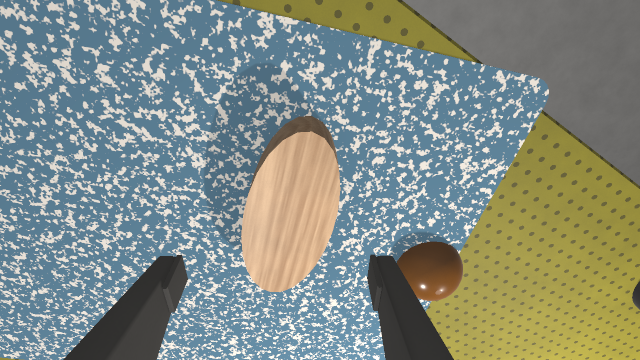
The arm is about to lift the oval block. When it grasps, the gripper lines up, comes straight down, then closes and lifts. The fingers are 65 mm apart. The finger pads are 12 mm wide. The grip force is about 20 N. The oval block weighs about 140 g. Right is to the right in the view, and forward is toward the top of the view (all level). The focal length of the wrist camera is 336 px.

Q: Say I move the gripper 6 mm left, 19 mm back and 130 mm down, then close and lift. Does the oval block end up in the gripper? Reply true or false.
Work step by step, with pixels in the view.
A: Open fingertips: (239, 151) and (330, 152)
Their height above the table: 11 mm
Way in: a finger hits the oval block at (332, 171).
Answer: false
